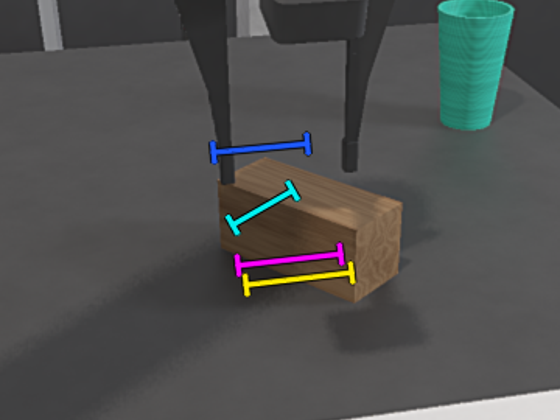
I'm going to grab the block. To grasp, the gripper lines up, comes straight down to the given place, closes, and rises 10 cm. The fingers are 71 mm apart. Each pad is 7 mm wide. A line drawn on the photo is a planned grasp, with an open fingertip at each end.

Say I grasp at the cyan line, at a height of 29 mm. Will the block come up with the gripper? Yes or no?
Yes
